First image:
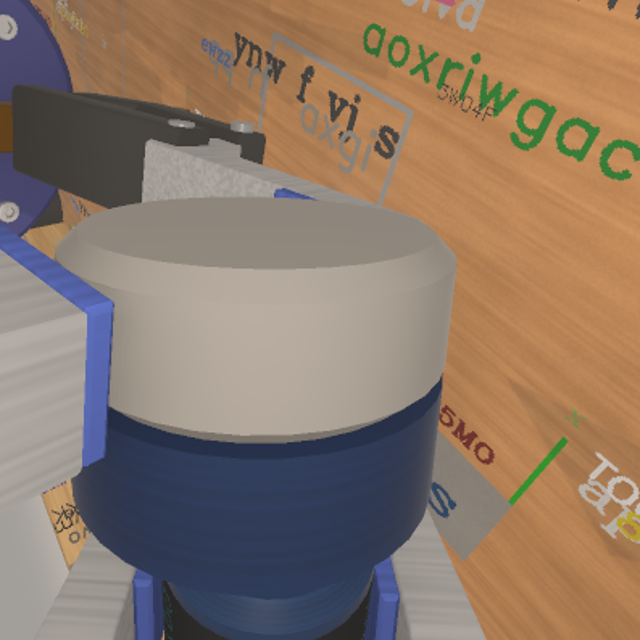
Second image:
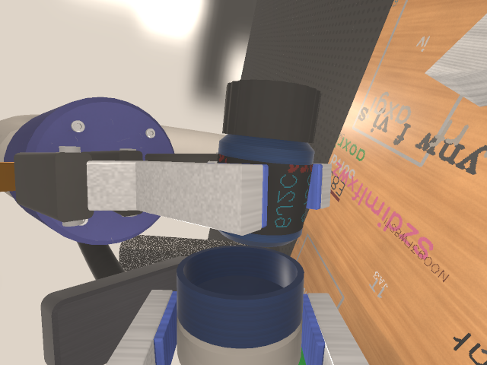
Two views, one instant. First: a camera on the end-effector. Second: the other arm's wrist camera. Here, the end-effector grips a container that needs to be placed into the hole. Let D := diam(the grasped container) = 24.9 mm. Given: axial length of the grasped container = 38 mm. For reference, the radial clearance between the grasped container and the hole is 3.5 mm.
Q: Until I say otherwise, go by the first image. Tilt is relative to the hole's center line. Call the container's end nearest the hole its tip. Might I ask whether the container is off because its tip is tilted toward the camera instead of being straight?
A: Yes

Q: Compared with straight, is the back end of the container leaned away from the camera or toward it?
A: Away from the camera

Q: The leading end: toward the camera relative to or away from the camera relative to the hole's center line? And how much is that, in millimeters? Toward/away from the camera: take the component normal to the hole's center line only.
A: away, 3.7 mm

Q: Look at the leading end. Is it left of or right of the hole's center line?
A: right

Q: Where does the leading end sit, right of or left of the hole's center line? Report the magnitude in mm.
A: right, 2.1 mm

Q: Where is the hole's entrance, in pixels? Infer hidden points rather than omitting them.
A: (251, 448)

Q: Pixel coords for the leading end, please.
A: (268, 512)

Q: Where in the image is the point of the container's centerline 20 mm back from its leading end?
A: (263, 628)

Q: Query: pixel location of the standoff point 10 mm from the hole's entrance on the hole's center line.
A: (249, 529)

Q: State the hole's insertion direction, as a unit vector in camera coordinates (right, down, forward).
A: [0.02, -0.97, -0.24]

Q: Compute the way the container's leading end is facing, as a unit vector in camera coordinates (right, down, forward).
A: [0.03, -0.93, -0.37]

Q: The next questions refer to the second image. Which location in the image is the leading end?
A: (255, 230)

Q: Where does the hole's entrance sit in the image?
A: (240, 266)

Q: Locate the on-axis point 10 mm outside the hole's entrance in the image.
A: (240, 231)

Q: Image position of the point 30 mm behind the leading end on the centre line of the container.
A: (269, 121)

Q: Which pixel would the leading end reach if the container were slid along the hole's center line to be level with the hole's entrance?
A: (254, 267)

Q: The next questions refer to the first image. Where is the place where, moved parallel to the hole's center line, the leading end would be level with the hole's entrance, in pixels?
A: (271, 429)
